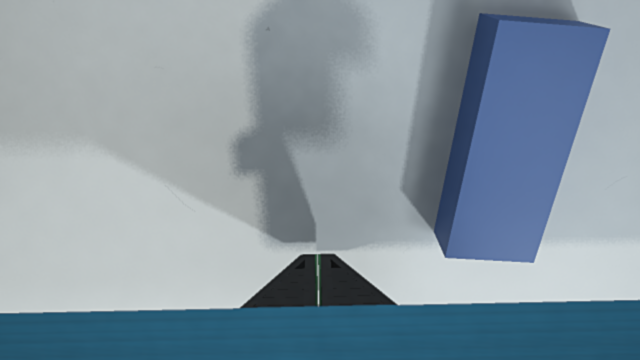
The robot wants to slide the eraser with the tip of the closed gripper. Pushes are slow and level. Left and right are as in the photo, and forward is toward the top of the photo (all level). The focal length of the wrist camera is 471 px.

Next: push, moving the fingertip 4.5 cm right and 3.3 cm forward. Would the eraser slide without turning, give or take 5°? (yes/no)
no

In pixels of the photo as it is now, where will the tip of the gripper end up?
(496, 152)
